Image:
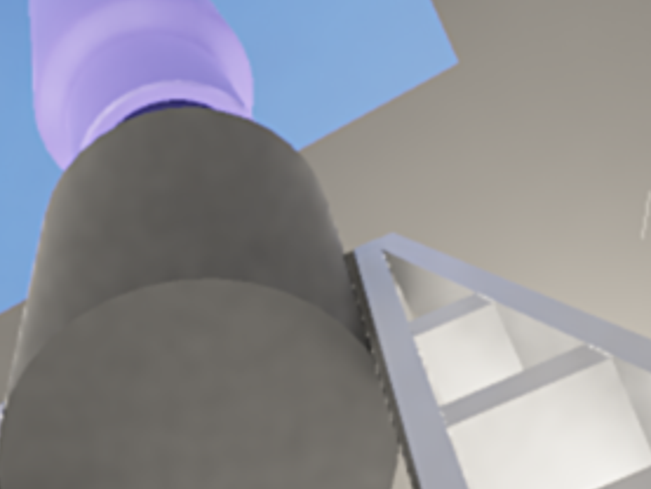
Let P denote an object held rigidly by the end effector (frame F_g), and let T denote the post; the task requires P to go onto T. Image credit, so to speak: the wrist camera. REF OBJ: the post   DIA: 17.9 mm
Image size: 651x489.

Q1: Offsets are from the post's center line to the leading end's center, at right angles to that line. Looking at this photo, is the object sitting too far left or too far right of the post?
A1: It's sitting too far left.
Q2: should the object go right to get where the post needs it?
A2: yes
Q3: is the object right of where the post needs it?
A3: no
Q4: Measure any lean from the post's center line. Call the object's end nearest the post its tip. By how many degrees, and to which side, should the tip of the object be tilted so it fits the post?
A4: 7° to the left
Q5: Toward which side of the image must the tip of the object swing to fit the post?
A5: Left
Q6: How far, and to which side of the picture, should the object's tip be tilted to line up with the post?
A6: 7° to the left
